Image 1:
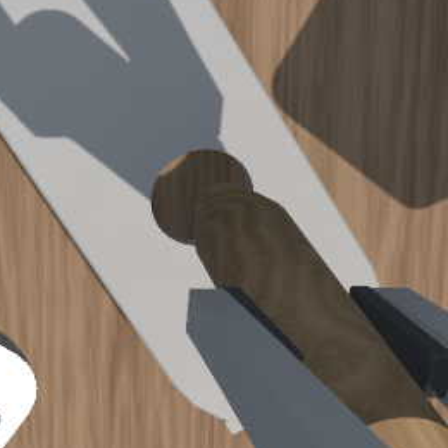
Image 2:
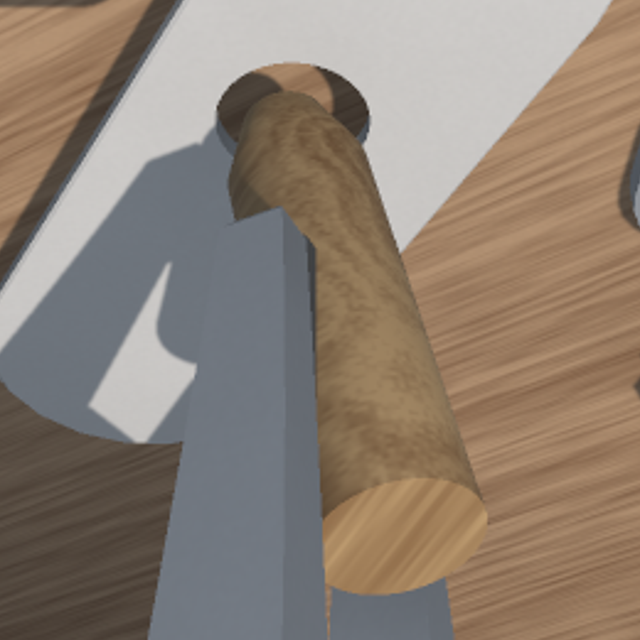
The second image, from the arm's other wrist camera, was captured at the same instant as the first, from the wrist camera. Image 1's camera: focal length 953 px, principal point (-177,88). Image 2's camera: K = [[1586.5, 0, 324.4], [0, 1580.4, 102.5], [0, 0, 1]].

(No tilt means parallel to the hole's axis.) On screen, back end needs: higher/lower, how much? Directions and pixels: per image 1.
Higher, 11.4°
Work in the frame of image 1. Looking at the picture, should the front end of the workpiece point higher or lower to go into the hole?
lower
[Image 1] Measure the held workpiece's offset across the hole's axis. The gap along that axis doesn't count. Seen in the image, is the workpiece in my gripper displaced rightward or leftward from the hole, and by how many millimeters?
Rightward, 2.2 mm
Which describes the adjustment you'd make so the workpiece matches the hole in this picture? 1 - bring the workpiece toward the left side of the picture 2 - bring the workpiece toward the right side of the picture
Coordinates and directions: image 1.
1
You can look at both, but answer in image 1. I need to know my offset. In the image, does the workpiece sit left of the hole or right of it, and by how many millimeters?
Right of it, 2.2 mm
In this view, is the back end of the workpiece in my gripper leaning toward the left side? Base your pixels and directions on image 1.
Yes
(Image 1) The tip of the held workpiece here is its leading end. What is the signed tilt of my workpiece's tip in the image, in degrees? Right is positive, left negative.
1.6°
